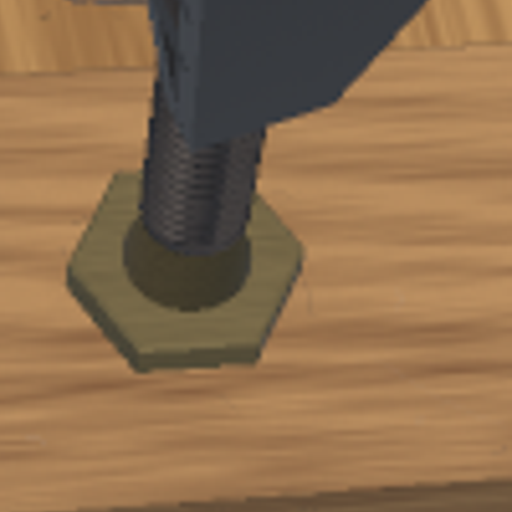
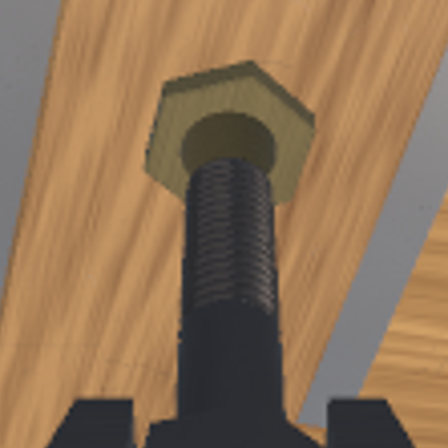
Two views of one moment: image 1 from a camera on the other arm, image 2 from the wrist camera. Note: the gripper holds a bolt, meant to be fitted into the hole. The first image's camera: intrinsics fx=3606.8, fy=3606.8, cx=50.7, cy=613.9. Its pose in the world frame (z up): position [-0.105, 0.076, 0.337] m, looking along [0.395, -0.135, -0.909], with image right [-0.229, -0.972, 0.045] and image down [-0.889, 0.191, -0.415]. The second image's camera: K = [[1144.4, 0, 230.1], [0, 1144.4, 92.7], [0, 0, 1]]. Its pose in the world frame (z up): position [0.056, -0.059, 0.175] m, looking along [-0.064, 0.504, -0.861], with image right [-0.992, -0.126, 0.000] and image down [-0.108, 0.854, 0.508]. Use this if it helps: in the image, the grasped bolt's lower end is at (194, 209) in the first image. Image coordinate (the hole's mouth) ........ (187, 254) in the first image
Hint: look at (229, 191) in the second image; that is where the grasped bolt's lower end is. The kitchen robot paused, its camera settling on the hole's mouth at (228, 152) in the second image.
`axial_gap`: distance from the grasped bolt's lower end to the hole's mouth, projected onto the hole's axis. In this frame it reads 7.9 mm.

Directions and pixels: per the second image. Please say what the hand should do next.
It's lined up and straight, so push it straight in.
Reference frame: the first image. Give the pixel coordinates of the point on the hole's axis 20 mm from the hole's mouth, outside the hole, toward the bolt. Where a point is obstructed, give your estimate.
(206, 133)
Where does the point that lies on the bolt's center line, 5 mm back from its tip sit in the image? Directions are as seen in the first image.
(199, 179)
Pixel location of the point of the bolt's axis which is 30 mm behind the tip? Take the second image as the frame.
(230, 384)
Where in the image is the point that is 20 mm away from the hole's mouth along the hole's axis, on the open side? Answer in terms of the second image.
(228, 259)
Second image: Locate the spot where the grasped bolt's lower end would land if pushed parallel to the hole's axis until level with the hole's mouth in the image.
(229, 152)
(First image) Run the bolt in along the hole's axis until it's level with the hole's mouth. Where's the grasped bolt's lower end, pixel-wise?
(187, 255)
